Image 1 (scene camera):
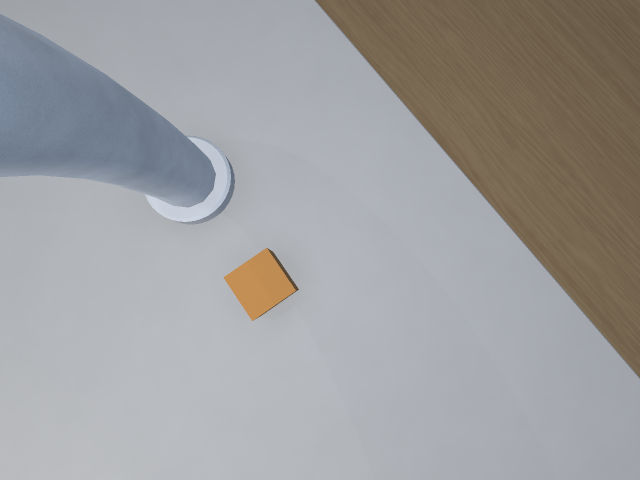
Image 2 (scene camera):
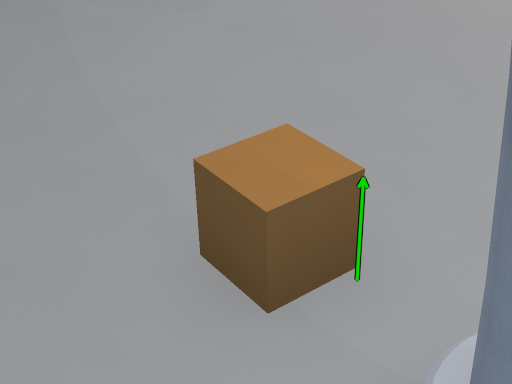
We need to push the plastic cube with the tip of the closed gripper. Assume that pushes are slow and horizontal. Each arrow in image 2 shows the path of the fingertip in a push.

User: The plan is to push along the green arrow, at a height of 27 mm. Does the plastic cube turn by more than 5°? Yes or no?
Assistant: Yes

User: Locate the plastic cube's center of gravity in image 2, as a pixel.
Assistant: [278, 214]
